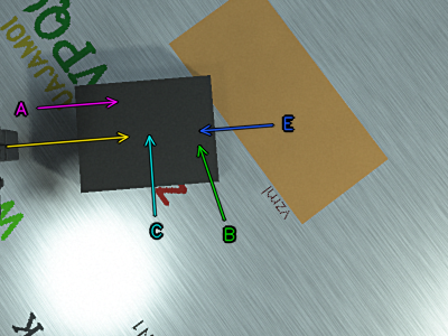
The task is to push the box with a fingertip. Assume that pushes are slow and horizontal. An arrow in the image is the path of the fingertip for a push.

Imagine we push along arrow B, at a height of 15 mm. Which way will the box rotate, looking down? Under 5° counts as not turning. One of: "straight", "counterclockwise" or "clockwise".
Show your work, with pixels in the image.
The push goes from (224, 219) to (199, 146).
In the image, it goes mostly up.
The center of mass is at (148, 134).
The push's line passes right of the center of mass.
Pushing up, right of the center of mass, turns it counterclockwise.
Answer: counterclockwise
